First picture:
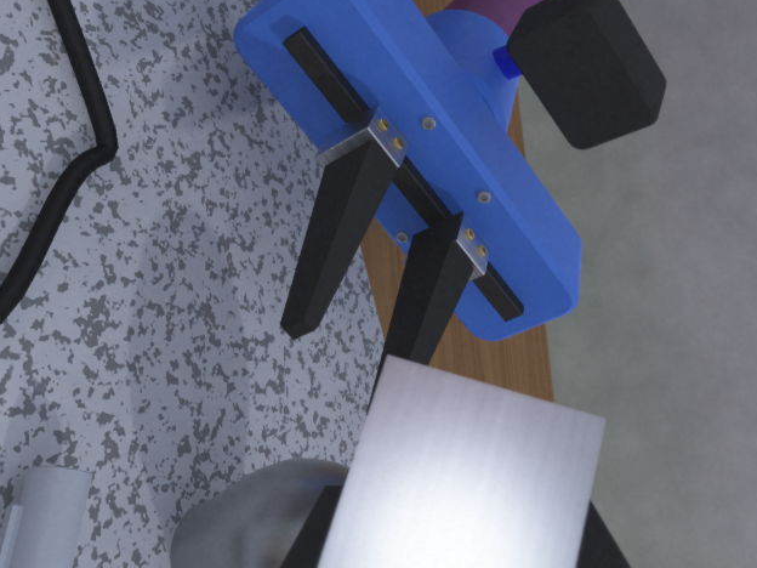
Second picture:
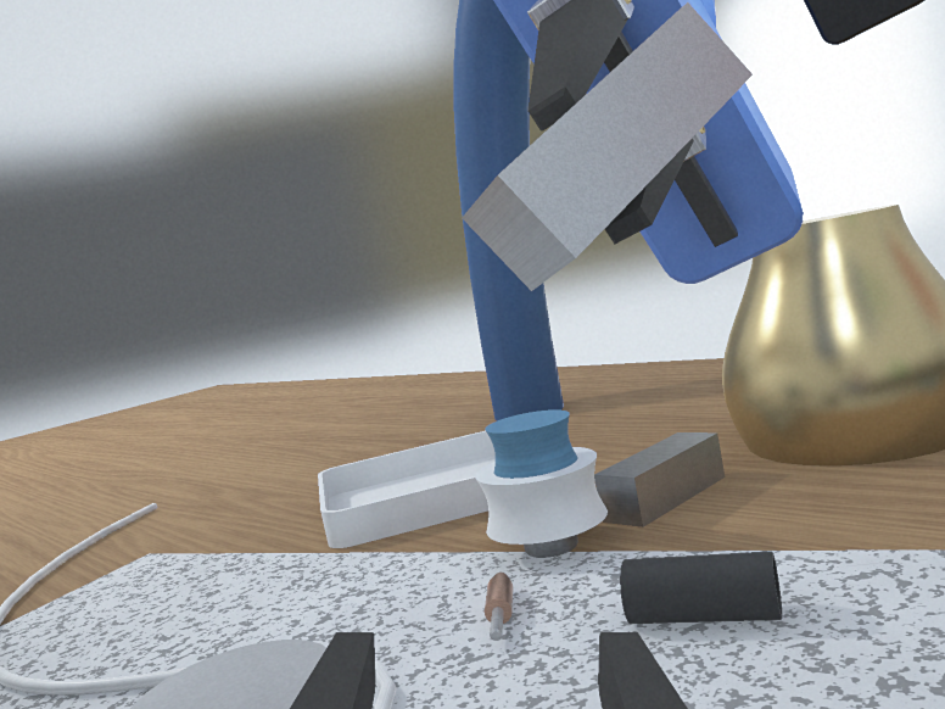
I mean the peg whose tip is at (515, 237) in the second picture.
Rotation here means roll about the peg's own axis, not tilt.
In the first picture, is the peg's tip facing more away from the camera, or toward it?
Away

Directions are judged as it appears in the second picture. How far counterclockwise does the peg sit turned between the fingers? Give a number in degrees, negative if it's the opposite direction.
+16
